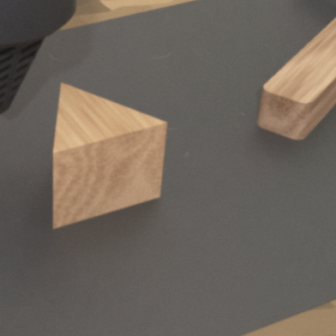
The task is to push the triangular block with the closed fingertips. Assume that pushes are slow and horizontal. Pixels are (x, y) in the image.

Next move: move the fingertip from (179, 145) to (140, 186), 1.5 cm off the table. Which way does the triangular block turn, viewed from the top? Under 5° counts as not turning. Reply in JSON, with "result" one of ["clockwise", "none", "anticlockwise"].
{"result": "clockwise"}
